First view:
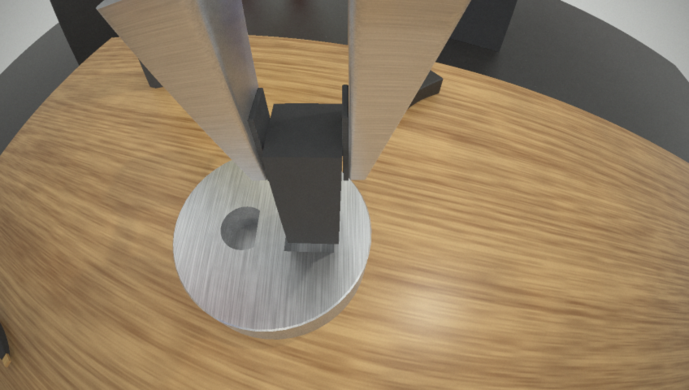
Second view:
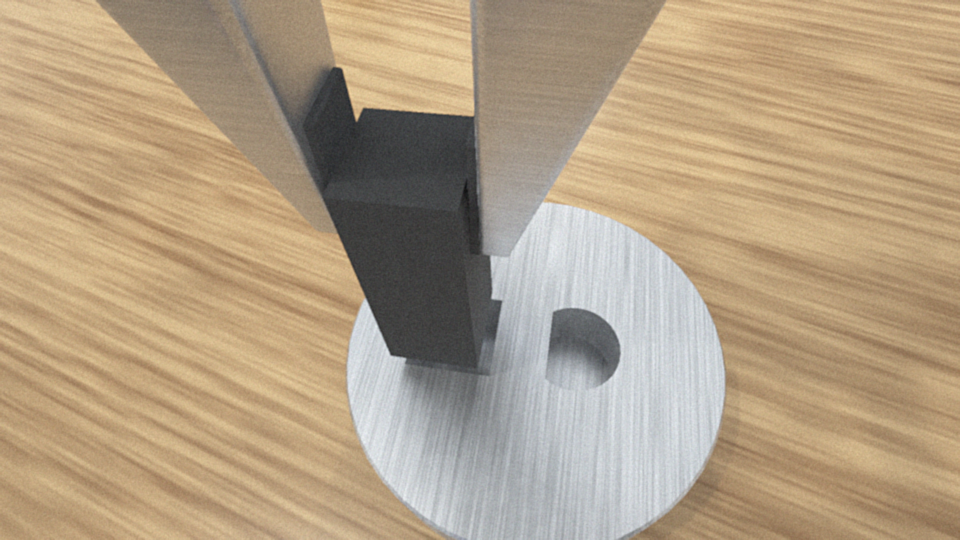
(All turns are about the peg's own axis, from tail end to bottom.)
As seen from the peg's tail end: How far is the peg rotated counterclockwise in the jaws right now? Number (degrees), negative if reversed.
-0.1
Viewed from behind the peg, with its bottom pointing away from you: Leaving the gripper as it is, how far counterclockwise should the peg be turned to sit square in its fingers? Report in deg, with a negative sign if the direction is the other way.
0.1
